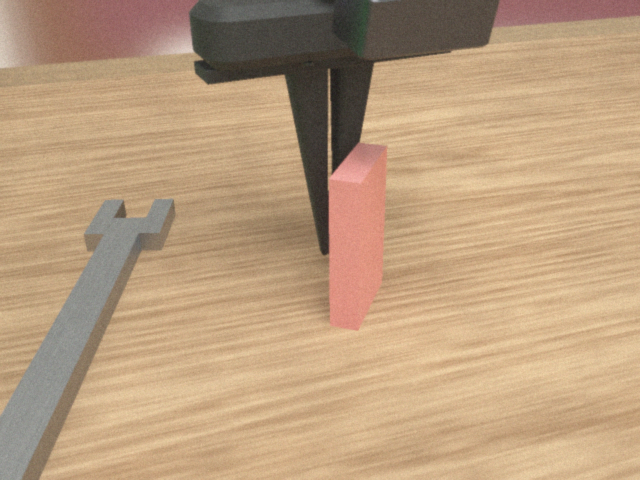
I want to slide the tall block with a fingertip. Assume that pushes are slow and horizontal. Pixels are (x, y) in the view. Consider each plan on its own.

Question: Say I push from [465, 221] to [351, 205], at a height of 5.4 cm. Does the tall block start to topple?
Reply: Yes

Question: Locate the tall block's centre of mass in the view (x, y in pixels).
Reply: [358, 236]

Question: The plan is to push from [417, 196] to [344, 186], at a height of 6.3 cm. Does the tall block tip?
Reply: Yes.
